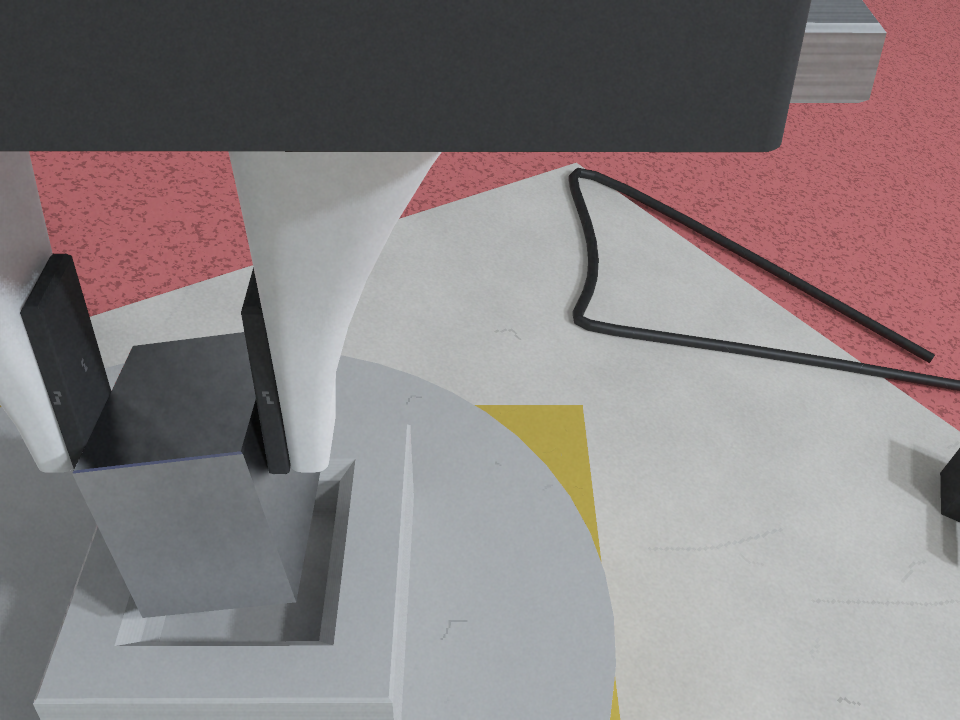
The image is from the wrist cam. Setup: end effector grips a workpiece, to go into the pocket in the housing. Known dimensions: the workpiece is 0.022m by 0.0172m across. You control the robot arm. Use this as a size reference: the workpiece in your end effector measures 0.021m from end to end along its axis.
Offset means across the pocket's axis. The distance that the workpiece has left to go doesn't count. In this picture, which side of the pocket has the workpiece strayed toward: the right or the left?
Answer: It has strayed toward the left.

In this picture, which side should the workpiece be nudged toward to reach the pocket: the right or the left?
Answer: It should be nudged toward the right.

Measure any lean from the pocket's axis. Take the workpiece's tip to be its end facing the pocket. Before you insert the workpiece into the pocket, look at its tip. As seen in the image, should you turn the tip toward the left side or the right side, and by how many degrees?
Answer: The left side, 6.7 degrees

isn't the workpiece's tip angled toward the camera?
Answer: yes

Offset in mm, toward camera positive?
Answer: 2.1 mm

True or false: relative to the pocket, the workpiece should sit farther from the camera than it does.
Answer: True

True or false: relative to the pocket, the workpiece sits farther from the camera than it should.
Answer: False
